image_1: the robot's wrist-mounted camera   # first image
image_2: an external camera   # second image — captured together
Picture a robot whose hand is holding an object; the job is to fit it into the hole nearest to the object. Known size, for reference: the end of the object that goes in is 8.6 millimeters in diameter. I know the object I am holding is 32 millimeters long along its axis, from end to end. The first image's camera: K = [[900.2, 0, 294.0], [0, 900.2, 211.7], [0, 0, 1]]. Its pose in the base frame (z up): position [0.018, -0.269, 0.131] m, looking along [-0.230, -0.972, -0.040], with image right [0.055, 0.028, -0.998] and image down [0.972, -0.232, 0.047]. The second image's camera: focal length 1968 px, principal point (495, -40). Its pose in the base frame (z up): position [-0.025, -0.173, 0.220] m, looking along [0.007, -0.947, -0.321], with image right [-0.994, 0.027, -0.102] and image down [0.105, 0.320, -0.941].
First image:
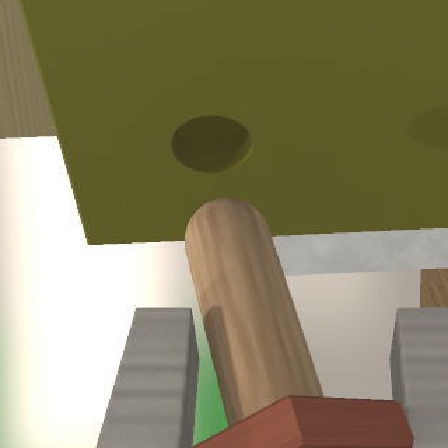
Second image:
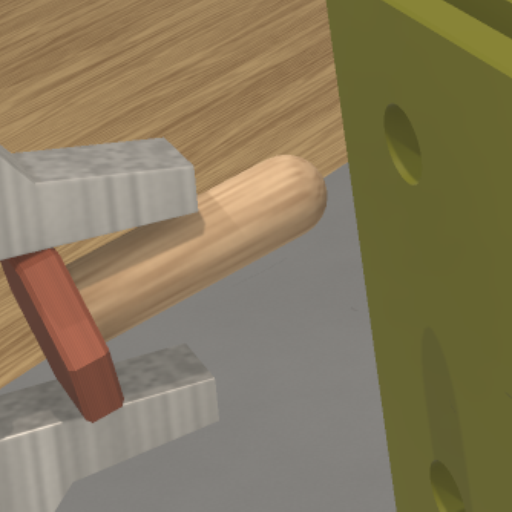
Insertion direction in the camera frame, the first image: [-0.06, -0.76, 0.64]
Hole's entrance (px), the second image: (402, 144)
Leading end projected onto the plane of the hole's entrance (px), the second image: (405, 151)
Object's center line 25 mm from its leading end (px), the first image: (280, 424)
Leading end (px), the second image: (321, 177)

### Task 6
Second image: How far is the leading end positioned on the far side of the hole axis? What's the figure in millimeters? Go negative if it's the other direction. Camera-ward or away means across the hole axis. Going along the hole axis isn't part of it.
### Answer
0
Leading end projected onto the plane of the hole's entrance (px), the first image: (218, 142)
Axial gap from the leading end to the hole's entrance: 10 mm

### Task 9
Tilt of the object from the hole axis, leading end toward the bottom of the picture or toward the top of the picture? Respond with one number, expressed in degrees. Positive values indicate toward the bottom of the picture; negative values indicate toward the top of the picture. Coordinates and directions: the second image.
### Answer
-11

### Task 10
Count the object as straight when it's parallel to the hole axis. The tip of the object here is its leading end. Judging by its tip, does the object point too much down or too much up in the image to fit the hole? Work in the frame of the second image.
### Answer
up
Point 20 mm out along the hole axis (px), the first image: (212, 294)
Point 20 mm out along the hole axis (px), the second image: (226, 199)
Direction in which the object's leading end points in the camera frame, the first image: [-0.26, -0.73, 0.63]
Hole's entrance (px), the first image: (212, 145)
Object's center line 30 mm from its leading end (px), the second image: (56, 319)
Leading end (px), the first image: (218, 210)

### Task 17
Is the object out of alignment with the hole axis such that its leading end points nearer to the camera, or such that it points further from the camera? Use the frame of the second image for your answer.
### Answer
Nearer
